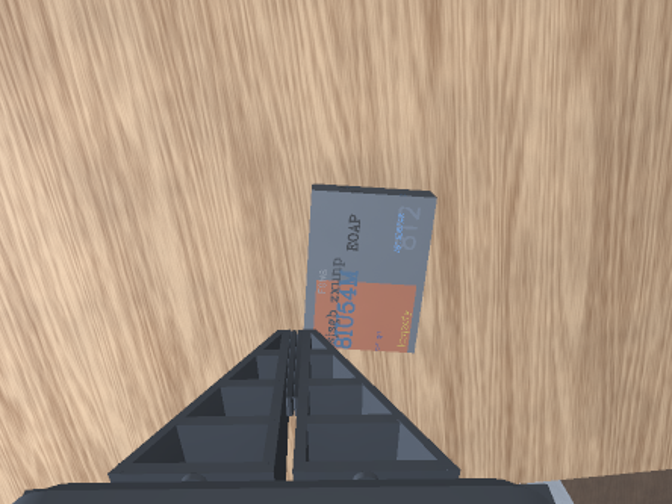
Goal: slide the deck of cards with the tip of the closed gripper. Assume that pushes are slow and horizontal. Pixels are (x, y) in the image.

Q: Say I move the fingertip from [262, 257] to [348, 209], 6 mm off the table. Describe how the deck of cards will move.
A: It slides, and turns clockwise by about 35° (seen from above).
